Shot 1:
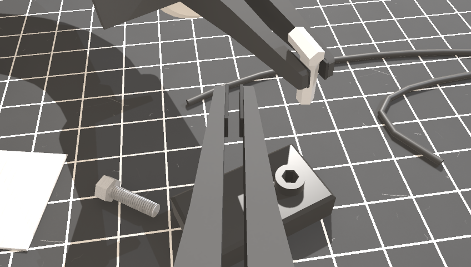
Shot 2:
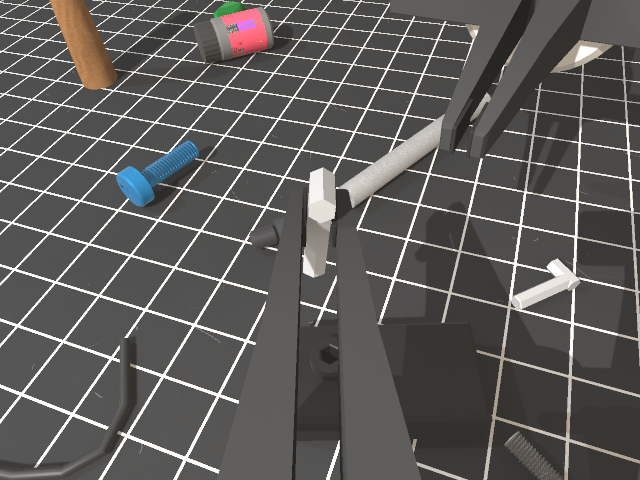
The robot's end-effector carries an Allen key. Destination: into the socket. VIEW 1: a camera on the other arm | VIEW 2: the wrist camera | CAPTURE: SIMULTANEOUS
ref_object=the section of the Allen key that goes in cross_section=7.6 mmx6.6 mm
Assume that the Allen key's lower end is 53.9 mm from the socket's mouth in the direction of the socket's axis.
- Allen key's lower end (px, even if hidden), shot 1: [304, 98]
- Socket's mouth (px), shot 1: [290, 176]
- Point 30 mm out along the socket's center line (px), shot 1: [295, 139]
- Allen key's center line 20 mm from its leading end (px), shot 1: [308, 69]
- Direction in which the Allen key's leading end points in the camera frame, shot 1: [0.06, 0.50, 0.86]
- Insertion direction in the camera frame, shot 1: [0.01, 0.66, 0.75]
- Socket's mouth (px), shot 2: [329, 354]
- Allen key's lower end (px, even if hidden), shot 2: [313, 270]
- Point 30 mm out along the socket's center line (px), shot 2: [326, 310]
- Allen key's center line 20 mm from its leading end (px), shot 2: [318, 217]
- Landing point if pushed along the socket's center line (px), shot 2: [322, 357]
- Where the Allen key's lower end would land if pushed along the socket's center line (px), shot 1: [293, 172]
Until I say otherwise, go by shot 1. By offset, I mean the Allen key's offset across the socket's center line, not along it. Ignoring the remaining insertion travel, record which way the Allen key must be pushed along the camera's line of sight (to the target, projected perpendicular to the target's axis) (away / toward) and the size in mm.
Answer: Toward, 2.7 mm
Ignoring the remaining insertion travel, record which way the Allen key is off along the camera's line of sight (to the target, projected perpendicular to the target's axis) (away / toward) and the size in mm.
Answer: Away, 2.7 mm
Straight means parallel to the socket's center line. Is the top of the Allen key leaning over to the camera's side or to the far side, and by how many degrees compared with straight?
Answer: To the camera's side, 11 degrees.
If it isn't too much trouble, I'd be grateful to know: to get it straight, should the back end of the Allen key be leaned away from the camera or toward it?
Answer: Away
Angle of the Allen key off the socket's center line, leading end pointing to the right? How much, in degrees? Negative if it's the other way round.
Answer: +1
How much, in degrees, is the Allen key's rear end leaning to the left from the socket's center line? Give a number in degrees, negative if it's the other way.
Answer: +1
